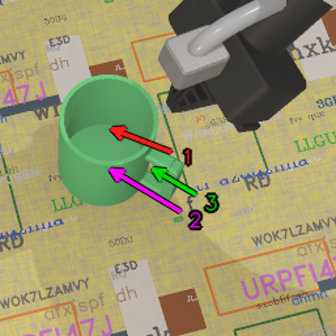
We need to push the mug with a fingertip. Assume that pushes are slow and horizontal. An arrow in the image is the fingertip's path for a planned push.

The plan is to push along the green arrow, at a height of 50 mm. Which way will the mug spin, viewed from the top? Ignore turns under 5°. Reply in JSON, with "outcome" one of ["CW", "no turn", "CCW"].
{"outcome": "no turn"}
